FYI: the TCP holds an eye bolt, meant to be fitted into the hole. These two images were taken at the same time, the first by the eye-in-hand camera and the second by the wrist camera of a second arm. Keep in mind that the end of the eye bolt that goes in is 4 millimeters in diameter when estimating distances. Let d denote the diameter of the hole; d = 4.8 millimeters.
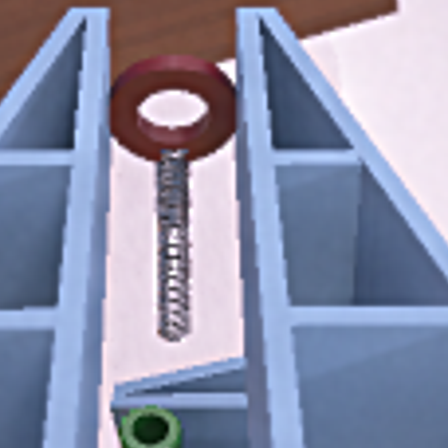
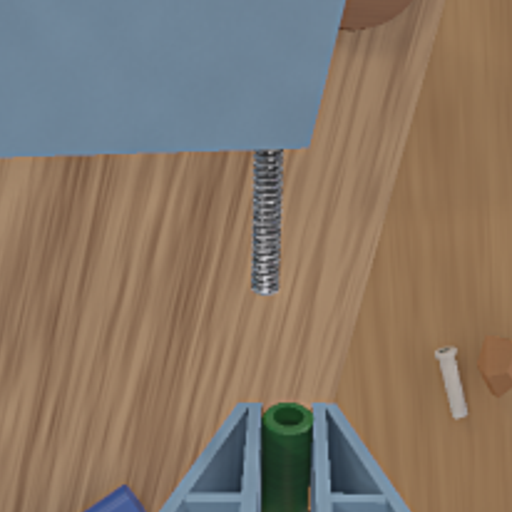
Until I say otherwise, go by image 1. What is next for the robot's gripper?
Move the eye bolt 3 mm to the left and 5 mm further from the camera. Then slide it straight in.
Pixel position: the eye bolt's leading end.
(173, 330)
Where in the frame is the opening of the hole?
(150, 429)
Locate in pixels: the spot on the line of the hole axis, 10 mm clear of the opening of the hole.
(149, 379)
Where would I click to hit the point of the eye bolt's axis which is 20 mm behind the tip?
(173, 209)
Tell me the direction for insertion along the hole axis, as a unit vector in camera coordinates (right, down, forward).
[-0.02, 0.76, 0.65]
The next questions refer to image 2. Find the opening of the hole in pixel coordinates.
(288, 416)
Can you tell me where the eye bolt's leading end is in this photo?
(265, 289)
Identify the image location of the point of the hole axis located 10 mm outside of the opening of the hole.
(290, 363)
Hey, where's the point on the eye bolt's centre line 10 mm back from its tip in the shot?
(266, 223)
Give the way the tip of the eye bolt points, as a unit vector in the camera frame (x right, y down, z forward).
[-0.06, 0.79, 0.61]
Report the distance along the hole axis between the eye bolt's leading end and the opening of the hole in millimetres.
25 mm
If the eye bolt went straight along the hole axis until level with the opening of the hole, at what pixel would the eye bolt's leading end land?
(261, 430)
